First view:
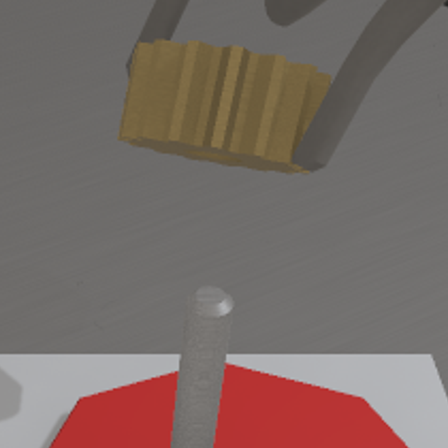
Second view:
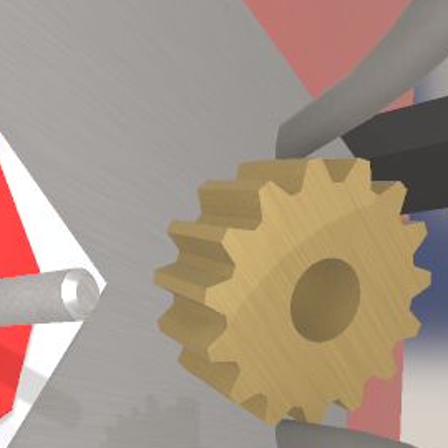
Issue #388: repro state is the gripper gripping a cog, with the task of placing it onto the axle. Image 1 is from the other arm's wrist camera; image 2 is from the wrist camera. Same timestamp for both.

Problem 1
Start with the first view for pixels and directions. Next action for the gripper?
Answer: Swing the cog's tail end 6 degrees to the left and 33 degrees toward the viewer, pivoting on its leading end. Move the cog 3 mm to the right and 3 mm away from the viewer. Then guide it straight on.
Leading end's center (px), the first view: [212, 155]
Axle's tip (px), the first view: [210, 295]
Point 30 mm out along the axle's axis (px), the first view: [225, 172]
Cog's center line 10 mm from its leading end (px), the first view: [224, 102]
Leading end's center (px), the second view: [259, 281]
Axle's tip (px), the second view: [88, 293]
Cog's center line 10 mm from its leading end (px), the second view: [295, 292]
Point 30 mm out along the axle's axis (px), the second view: [221, 279]
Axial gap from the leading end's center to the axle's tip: 35 mm
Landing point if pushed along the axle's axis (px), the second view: [102, 297]
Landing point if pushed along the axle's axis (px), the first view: [196, 302]
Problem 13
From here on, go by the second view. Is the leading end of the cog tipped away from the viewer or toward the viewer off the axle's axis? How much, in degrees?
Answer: 32 degrees away
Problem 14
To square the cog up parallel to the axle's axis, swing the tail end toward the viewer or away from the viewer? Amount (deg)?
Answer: 32 degrees away
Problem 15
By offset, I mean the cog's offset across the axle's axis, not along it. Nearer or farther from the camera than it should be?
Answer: farther
